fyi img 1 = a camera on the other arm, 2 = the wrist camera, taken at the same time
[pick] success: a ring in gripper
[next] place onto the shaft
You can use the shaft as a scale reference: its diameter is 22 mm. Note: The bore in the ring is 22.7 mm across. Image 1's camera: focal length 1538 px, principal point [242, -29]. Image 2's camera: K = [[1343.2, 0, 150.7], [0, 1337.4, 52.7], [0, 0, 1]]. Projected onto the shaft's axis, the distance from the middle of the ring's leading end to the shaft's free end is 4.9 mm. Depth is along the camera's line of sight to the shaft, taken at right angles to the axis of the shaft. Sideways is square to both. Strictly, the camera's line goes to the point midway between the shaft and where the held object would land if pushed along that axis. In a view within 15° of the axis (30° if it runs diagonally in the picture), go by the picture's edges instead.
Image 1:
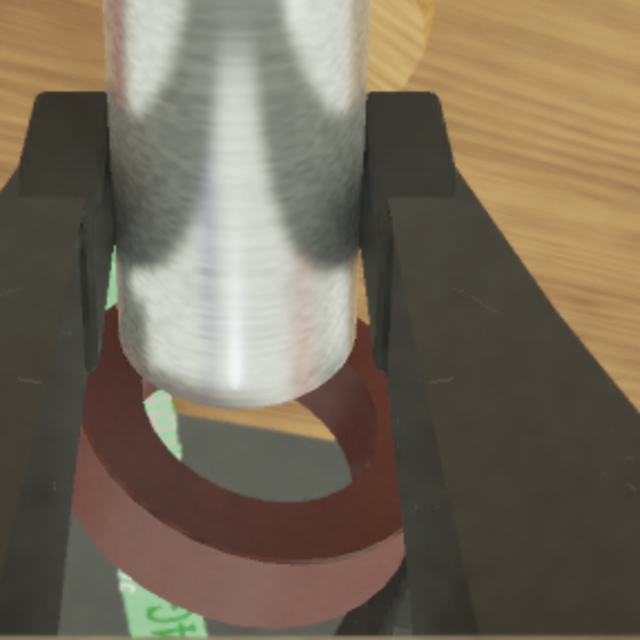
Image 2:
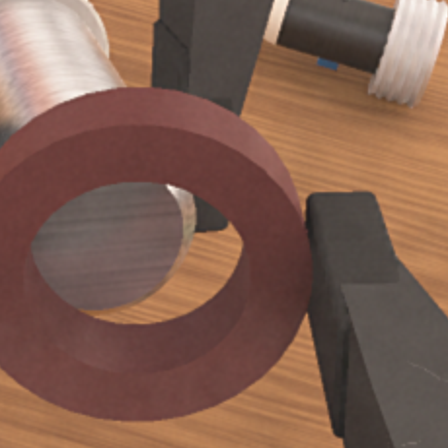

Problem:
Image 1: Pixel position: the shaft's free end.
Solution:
[237, 339]
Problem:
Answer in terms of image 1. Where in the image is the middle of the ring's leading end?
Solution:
[261, 401]
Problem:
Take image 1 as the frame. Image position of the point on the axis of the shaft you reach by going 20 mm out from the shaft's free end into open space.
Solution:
[237, 494]
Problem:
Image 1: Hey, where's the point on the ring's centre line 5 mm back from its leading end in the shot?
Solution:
[248, 438]
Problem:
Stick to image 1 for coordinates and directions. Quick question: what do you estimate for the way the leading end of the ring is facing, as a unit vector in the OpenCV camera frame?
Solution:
[0.24, -0.83, -0.50]
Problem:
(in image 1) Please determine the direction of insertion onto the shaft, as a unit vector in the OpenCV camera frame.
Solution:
[0.00, -0.88, -0.47]
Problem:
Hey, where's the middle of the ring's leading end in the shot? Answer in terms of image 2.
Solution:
[136, 235]
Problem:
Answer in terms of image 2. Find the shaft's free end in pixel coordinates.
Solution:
[104, 239]
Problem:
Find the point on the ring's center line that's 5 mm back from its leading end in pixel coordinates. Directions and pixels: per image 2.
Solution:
[137, 260]
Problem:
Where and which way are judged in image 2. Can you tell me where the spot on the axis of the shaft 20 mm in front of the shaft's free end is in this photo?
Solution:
[151, 339]
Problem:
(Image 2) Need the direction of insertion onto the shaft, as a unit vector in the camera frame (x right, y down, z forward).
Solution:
[-0.26, -0.36, 0.90]
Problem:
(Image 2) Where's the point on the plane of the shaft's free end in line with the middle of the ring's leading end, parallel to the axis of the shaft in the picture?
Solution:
[125, 213]
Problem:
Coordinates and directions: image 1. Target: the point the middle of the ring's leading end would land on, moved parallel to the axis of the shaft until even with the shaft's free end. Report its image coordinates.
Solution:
[261, 361]
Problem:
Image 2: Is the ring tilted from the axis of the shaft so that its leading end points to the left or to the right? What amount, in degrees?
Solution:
right, 14°
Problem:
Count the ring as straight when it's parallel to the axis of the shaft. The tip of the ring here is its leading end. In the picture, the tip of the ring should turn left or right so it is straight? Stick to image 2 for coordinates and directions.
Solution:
left
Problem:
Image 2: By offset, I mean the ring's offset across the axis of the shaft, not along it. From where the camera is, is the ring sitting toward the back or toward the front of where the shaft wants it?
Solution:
front
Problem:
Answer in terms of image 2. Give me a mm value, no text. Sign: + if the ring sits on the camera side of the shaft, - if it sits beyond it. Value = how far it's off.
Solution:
1.7
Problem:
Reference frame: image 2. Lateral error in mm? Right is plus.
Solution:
3.3 mm
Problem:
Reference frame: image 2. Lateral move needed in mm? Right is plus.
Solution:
-3.3 mm
